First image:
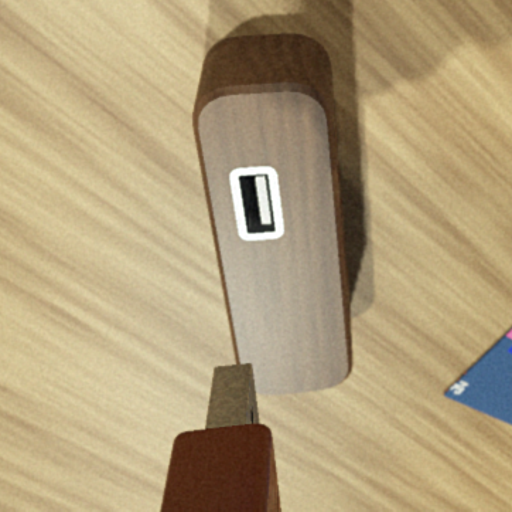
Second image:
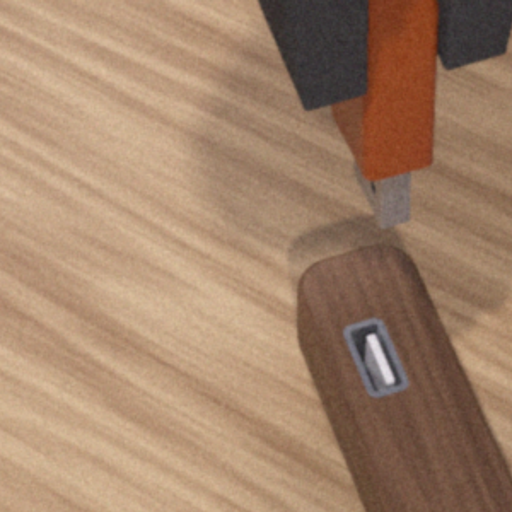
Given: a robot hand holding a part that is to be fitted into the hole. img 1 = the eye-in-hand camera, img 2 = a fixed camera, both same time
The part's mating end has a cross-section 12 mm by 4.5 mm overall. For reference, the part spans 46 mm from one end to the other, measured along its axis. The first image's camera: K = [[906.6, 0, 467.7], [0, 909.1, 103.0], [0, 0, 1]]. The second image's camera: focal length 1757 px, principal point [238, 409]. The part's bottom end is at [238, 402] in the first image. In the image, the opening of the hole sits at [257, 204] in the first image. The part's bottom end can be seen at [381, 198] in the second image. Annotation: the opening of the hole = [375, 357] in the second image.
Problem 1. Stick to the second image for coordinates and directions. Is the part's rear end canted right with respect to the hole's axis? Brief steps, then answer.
Tip at [381, 198]
30 mm back along its center line: [381, 40]
If it were straight, that would be at [391, 64]
The difference has a component of 11.0 px left
At about 7.6 px/mm, that's 11.0 / 7.6 = 1.4 mm
Its rear end leans asin(1.4 / 30) = 3° that way, so its tip points right
=> no
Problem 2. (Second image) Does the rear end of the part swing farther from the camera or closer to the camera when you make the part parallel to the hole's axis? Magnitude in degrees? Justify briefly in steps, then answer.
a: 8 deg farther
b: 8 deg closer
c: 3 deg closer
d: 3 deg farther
If it were straight, the part would be seen about 36° from end-on
It's seen about 44° from end-on
Its rear end leans 44 - 36 = 8° farther from the camera, so its tip points closer to the camera
=> b
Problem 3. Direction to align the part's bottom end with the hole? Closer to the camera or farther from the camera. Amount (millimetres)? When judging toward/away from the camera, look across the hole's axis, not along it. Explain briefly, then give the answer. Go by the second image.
The second image: tip at [381, 198], hole at [375, 357]
The first image: tip at [238, 402], hole at [257, 204]
Let g be the gap along the axis, d the offset away from the second image's camera, and s the offset to the right in the second image
s ≈ -0.9 mm
In the second image it looks 23.3 mm out along the axis: 0.51 g + 0.86 d = 23.3
In the first image it looks 24.1 mm out along the axis: 0.62 g - 0.76 d + 0.19 s = 24.1
Solving: g = 41.9 mm, d = 2.2 mm
=> closer, 2.2 mm
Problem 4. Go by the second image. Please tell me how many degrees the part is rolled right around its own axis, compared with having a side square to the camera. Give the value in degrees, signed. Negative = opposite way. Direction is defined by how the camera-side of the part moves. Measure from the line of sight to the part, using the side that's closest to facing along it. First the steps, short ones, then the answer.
Across its tip, its midline runs from [367, 202] to [396, 194]
Square to the camera, that would run from [366, 198] to [397, 197]
So it's rolled about 20° right
=> 20
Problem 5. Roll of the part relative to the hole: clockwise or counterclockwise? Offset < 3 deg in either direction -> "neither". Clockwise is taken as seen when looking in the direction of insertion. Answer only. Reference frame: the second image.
neither
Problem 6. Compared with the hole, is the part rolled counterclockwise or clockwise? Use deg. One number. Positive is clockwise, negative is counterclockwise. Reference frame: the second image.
0
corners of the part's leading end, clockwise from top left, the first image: [213, 365], [252, 361], [261, 437], [225, 441]
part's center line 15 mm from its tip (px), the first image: [227, 500]
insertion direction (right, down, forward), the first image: [-0.14, -0.54, 0.83]
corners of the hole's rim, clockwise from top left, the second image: [349, 331], [376, 323], [402, 384], [374, 392]
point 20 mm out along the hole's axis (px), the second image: [380, 292]
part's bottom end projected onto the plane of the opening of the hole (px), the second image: [371, 344]
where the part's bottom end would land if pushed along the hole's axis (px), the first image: [256, 191]
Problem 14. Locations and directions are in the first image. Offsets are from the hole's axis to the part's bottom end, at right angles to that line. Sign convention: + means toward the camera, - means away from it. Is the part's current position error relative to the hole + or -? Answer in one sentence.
The error is +.
